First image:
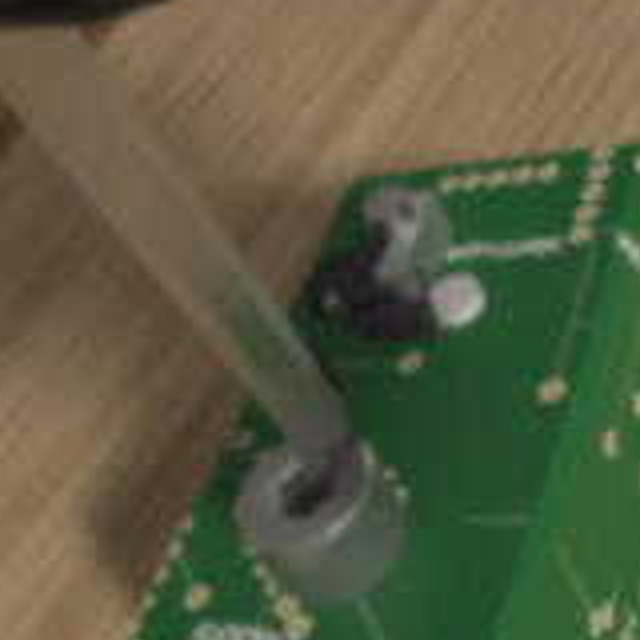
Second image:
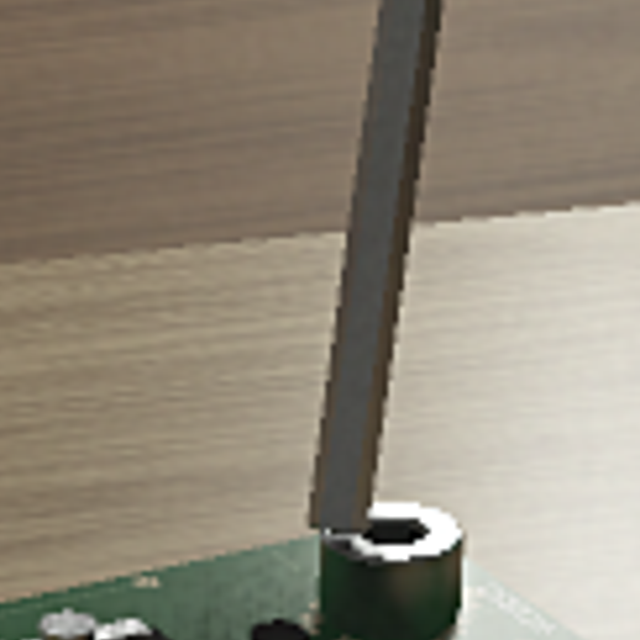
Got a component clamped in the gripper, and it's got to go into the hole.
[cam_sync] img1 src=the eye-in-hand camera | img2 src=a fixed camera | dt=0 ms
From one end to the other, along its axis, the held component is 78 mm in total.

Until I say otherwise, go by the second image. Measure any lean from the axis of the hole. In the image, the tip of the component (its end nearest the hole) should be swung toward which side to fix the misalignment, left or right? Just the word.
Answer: right
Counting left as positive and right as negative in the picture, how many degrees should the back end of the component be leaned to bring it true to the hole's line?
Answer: 6.2°
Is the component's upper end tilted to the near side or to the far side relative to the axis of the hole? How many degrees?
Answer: far side, 20.2°
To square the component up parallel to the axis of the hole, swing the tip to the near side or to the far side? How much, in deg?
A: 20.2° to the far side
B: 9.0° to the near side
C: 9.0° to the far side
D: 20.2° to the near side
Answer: A
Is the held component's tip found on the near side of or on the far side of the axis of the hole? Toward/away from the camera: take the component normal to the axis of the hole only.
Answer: near side
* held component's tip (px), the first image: (319, 425)
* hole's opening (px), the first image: (301, 487)
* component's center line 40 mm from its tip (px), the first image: (62, 91)
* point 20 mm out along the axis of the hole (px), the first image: (156, 282)
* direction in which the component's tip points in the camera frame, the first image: [0.48, 0.45, 0.75]
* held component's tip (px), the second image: (336, 532)
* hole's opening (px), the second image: (391, 529)
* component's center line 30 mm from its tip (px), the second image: (394, 119)
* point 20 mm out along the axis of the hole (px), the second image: (401, 272)
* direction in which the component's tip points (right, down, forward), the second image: [-0.13, 0.98, 0.12]
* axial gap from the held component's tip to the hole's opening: 0.8 mm
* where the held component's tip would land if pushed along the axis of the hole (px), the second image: (336, 542)
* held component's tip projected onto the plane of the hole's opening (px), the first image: (324, 432)
